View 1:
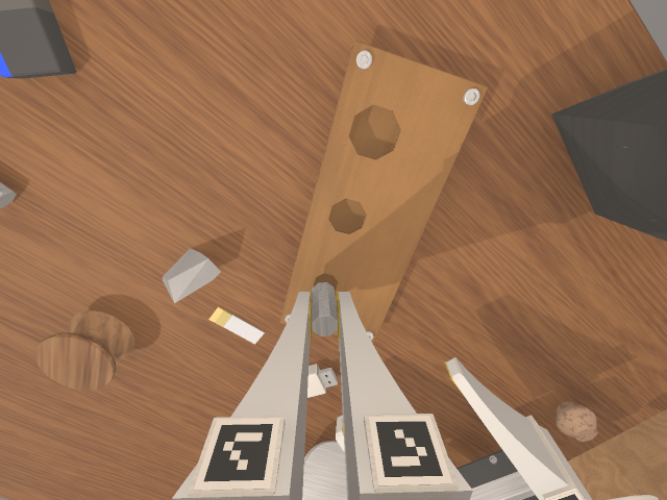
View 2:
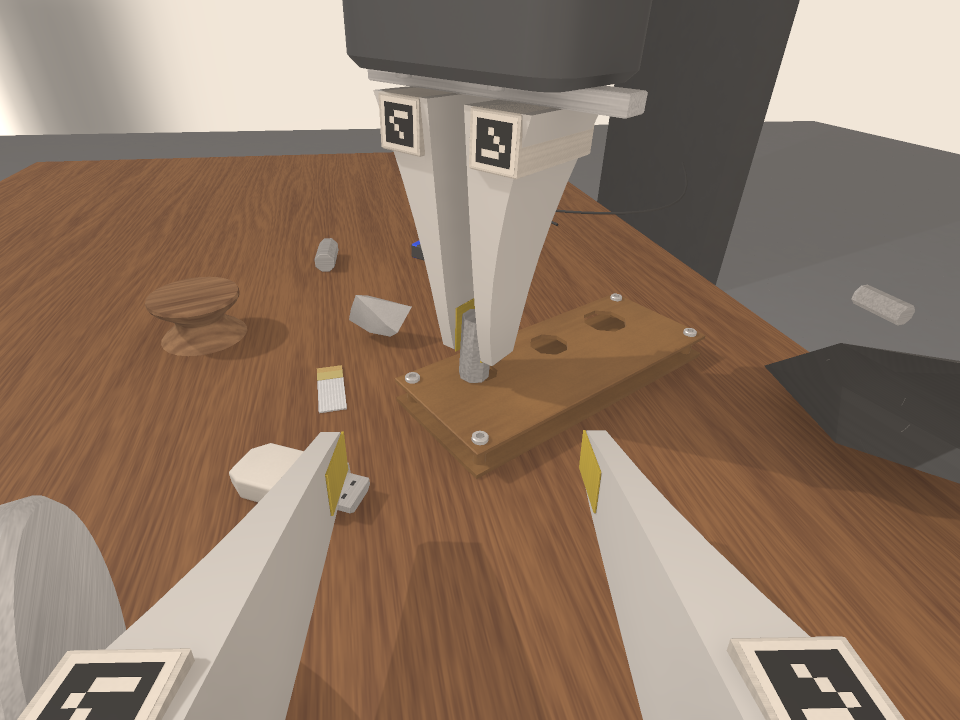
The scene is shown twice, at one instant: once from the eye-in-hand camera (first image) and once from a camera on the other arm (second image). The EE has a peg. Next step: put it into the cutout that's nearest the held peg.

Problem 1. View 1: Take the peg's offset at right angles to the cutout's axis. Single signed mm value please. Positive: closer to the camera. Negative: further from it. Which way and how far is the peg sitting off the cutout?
-4.7
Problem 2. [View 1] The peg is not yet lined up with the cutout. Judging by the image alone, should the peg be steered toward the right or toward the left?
Toward the right
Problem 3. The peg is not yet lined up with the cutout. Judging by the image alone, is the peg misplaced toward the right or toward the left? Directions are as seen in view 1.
Toward the left
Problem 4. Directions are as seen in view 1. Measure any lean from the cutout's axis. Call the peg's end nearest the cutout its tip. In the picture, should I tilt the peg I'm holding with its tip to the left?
No
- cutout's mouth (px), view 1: (325, 283)
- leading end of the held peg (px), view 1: (323, 291)
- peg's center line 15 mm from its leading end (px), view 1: (324, 308)
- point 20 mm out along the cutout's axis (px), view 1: (325, 305)
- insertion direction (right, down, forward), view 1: [-0.01, -0.43, 0.90]
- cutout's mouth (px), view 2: (482, 372)
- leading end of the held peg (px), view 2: (473, 374)
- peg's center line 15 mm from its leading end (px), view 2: (475, 345)
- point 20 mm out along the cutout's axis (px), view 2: (484, 332)
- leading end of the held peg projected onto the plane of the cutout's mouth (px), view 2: (473, 375)
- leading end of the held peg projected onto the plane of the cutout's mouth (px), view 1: (323, 291)
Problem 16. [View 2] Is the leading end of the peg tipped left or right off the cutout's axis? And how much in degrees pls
2.7° left
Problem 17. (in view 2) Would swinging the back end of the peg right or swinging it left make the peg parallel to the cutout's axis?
left
